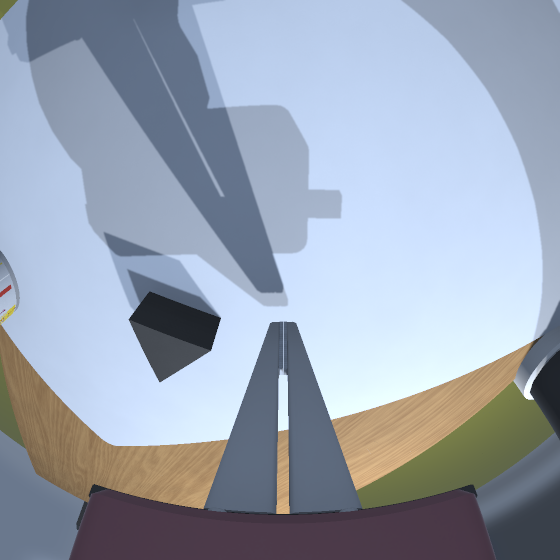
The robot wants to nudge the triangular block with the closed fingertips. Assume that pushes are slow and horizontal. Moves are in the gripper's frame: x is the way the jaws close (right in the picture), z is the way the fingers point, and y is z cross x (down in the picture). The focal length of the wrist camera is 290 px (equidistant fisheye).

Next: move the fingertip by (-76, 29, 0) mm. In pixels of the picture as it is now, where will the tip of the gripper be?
(170, 356)

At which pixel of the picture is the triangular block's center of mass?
(173, 336)

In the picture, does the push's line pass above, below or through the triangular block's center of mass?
Below it

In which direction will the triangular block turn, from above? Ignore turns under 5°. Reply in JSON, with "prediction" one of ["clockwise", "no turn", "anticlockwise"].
{"prediction": "clockwise"}

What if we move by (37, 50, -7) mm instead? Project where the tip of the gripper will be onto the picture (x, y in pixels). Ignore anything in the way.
(337, 389)
